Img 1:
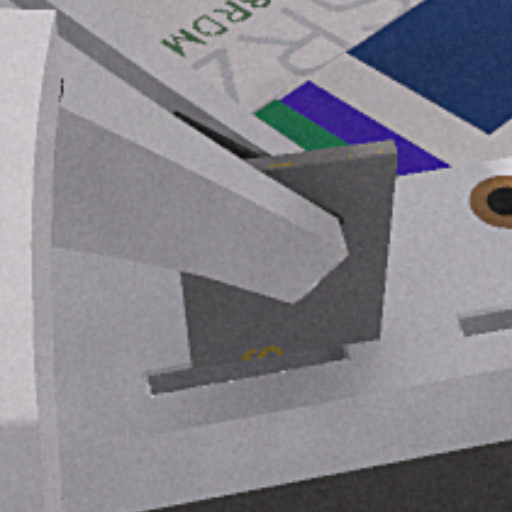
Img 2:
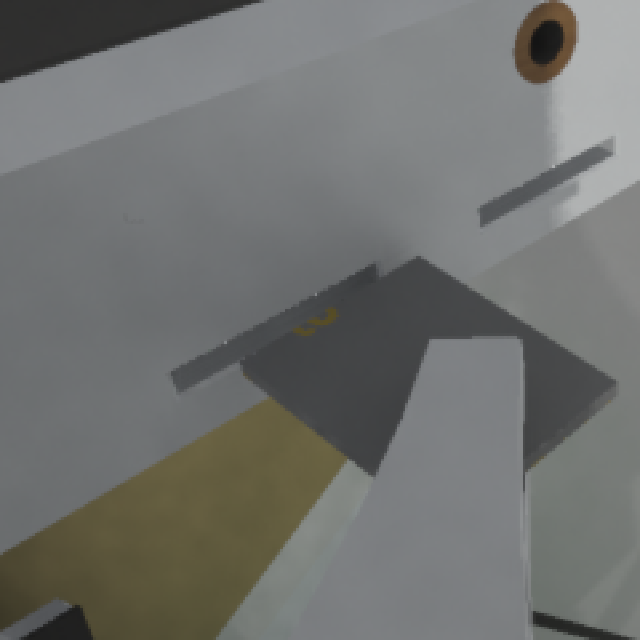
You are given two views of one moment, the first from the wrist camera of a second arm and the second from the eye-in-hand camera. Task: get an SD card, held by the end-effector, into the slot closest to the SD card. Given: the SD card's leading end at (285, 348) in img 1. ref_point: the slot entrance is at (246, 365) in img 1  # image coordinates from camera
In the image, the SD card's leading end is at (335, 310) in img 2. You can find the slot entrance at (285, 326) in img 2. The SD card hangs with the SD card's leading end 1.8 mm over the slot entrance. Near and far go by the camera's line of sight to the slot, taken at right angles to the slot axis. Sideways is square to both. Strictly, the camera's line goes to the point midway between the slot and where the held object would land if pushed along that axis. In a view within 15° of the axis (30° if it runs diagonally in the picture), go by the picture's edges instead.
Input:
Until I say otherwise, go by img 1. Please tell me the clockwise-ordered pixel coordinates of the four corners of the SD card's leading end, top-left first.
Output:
(189, 356), (376, 327), (380, 340), (192, 369)
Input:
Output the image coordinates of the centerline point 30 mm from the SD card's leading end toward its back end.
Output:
(283, 174)
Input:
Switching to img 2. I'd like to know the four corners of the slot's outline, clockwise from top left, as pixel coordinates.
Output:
(172, 374), (378, 264), (382, 285), (180, 396)
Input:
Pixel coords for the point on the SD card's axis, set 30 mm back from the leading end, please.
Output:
(525, 444)
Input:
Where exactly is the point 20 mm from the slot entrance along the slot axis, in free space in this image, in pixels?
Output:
(398, 413)
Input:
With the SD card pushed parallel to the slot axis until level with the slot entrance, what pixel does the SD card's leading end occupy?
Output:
(326, 304)
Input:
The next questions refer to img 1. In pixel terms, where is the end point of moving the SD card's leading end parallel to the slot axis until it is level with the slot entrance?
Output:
(286, 357)
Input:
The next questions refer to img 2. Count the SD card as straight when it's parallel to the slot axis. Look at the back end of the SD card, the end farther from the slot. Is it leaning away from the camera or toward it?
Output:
Away
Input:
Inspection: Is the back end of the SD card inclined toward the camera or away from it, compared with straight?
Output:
The back end is inclined 3.7° away from the camera.
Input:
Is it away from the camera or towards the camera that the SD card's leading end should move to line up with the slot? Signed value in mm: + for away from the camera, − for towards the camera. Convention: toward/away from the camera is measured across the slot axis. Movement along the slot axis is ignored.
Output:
-2.4
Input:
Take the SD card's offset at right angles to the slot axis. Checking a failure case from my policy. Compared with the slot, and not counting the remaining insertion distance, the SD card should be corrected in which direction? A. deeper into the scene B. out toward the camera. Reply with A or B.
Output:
B
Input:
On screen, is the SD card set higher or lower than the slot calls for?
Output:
higher
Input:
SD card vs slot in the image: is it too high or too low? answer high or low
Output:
high
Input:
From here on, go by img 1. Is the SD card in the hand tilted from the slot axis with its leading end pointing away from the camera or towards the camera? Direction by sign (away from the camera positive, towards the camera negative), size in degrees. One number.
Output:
2.6
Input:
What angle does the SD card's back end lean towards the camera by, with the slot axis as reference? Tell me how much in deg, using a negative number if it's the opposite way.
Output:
2.6
